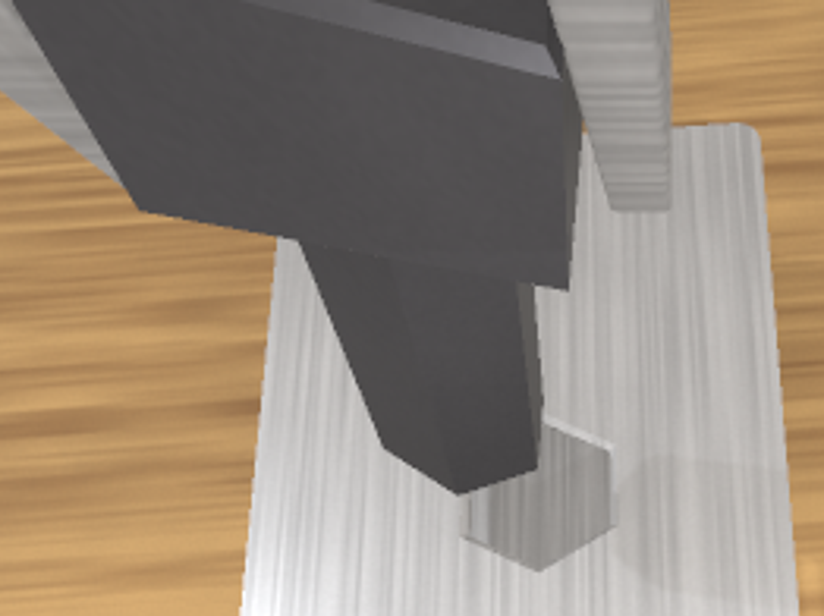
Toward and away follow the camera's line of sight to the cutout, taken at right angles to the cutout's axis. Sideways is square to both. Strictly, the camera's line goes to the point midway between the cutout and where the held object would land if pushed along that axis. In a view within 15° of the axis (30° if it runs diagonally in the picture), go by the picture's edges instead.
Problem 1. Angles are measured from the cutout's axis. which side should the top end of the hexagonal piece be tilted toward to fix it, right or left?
left
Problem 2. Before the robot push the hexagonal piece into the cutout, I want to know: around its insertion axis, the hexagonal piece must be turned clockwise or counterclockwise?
Counterclockwise
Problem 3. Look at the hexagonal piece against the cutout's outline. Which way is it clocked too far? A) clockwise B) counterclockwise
A
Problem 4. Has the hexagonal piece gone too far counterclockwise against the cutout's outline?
No
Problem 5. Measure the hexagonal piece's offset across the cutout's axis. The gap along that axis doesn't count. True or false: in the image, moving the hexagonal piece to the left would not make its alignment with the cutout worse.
False
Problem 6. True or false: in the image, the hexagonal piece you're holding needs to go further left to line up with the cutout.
False
